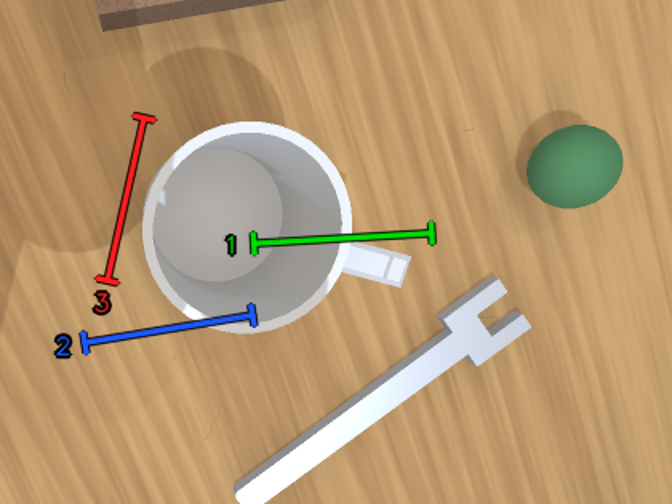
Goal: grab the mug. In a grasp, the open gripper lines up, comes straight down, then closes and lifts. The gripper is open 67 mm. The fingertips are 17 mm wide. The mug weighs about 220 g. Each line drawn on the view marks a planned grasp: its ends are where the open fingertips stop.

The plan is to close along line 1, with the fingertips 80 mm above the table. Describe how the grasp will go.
It's held firmly, and lifts cleanly.
